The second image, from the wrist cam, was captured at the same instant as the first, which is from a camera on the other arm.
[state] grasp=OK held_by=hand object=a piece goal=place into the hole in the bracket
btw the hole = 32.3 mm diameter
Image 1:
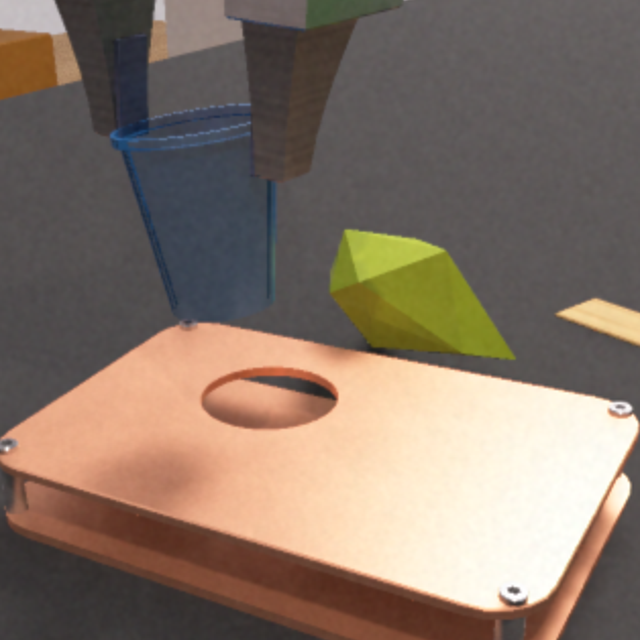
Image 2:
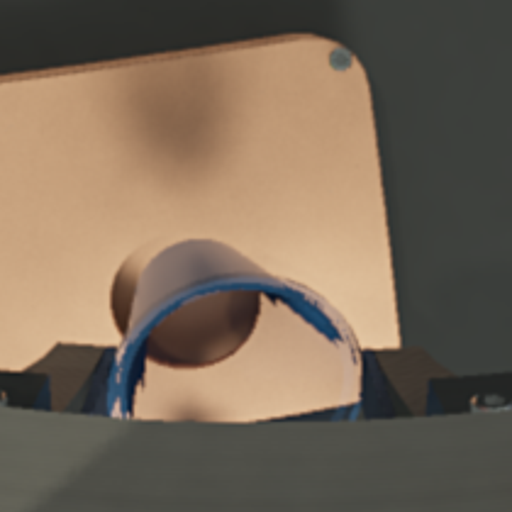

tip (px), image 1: [223, 304]
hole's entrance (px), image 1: [269, 396]
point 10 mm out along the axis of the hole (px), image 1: [268, 357]
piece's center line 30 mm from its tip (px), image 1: [202, 165]
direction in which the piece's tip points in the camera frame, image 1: [0.15, 0.90, 0.41]
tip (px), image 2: [198, 296]
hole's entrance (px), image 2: [185, 303]
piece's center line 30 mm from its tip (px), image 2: [228, 368]
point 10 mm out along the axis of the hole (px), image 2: [185, 321]
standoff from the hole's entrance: 27 mm
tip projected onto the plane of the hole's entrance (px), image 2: [195, 251]
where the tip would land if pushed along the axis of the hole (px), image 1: [229, 413]
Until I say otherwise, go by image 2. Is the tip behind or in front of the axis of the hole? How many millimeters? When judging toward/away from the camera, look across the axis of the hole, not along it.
in front, 12 mm
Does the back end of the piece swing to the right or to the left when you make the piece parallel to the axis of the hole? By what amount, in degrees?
left, 7°
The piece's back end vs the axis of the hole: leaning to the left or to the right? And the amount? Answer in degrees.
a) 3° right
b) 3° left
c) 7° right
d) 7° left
c
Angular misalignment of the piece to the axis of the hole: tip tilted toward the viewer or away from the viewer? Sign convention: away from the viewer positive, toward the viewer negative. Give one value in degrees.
0
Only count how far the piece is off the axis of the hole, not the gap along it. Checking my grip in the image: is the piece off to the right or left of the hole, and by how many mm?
Right, 2 mm
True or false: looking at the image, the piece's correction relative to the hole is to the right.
False
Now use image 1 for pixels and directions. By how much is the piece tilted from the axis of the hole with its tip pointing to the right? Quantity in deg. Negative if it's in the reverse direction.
6
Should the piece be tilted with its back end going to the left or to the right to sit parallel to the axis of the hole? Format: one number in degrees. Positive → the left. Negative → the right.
-6
